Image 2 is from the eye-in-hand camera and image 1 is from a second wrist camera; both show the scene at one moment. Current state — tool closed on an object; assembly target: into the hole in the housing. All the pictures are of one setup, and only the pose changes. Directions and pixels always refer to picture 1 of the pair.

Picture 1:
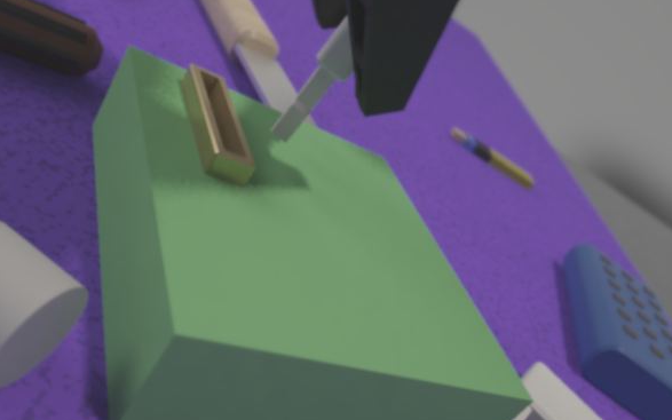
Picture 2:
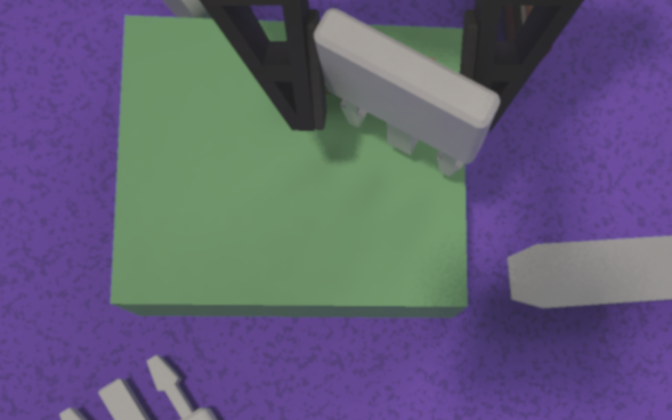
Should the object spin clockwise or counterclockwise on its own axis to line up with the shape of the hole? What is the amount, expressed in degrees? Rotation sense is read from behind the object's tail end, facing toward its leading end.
counterclockwise, 28°
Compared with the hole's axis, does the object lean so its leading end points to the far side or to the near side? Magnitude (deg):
far side, 2°
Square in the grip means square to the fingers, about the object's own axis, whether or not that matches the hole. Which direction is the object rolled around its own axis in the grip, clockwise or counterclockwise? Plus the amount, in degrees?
clockwise, 28°
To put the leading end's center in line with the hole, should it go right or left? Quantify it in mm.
left, 12.9 mm
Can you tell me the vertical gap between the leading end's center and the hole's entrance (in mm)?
1.1 mm

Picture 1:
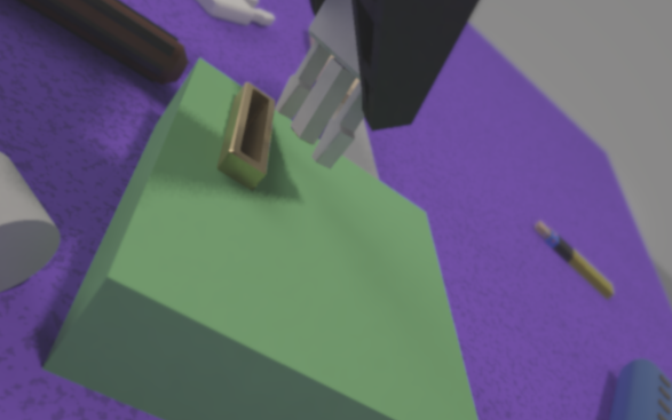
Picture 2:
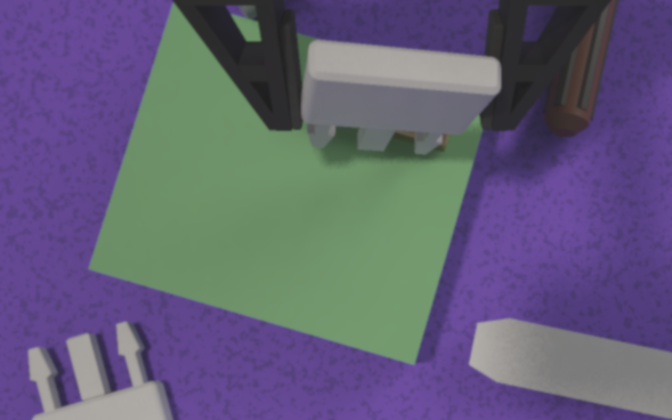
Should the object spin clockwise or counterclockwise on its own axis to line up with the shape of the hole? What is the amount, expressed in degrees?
clockwise, 16°
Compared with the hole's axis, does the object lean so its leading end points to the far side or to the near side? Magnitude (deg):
near side, 10°
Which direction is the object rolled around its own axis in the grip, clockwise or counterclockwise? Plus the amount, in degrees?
0°
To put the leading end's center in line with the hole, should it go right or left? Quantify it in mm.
left, 9.1 mm
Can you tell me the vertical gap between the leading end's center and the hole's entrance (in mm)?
2.9 mm

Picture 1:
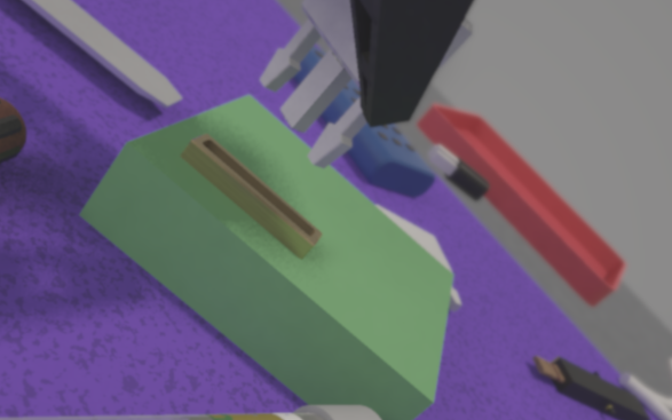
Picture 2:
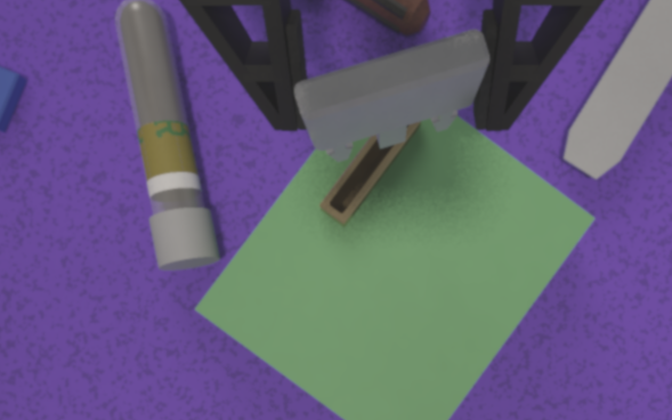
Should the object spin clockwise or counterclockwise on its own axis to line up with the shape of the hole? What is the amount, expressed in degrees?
counterclockwise, 37°
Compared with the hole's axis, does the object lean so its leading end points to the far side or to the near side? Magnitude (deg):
0°
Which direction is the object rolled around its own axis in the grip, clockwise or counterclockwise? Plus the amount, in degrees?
counterclockwise, 17°
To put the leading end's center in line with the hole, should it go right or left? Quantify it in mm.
right, 3.5 mm
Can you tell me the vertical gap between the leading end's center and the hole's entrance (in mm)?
15.4 mm
